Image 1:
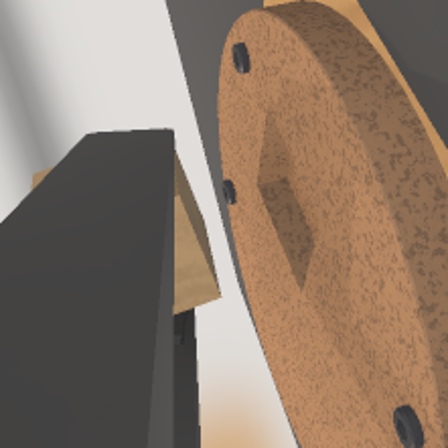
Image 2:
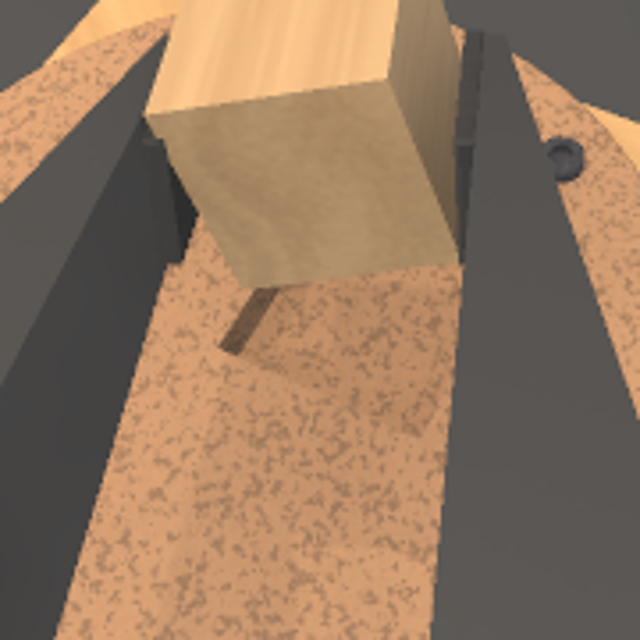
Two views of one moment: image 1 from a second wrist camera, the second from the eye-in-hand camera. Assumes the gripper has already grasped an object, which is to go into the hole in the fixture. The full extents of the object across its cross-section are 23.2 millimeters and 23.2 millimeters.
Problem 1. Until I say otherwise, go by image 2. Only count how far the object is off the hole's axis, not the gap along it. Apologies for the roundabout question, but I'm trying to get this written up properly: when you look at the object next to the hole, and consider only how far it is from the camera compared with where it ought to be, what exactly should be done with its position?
Move it closer to the camera

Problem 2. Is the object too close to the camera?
No.

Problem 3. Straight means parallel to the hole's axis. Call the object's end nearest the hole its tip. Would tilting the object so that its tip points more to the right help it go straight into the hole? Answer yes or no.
no

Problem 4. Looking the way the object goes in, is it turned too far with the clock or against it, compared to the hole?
Against it

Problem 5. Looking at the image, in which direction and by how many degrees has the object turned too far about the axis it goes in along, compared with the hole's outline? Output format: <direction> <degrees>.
counterclockwise 24

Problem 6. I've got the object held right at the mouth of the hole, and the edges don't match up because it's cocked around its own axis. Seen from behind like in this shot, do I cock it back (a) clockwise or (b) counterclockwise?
a

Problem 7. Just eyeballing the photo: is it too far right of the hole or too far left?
It's too far right.

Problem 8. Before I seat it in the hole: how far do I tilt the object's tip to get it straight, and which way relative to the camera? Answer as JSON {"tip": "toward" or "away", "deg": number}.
{"tip": "away", "deg": 12}

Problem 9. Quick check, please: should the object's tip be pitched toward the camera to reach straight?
No

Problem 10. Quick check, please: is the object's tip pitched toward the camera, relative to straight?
Yes
